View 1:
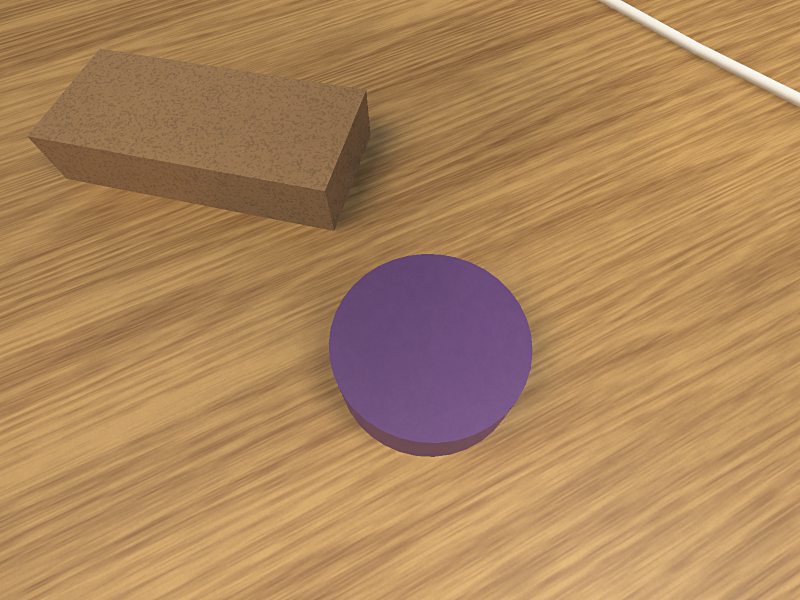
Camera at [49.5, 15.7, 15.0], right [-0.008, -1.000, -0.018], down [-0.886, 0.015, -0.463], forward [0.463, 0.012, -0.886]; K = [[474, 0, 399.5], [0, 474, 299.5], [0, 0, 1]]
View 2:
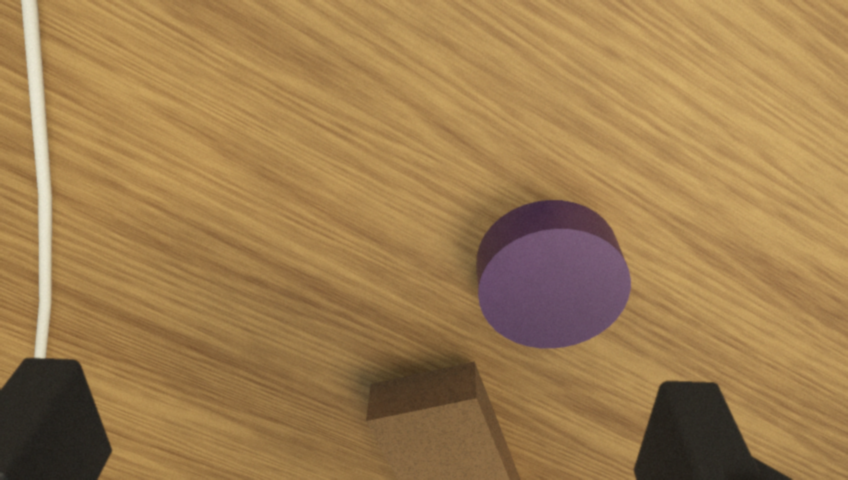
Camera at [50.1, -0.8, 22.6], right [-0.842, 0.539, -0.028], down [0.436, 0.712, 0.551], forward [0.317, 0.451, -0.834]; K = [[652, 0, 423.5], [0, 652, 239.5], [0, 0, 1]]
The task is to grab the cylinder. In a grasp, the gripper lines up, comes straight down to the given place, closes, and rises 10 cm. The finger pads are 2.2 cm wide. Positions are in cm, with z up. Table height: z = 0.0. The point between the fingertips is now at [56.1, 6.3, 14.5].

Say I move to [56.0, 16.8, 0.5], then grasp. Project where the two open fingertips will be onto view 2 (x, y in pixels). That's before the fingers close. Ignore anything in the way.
[429, 303] and [658, 311]

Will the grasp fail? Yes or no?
No

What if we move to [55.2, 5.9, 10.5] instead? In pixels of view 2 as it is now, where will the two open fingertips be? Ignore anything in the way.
[192, 246] and [630, 261]

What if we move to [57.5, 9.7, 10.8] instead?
[229, 395] and [610, 409]

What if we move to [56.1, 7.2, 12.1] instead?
[182, 348] and [633, 364]

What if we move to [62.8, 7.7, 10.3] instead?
[41, 405] and [395, 418]

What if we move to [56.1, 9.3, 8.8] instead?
[273, 314] and [634, 327]

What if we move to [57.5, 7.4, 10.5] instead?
[170, 330] and [569, 344]
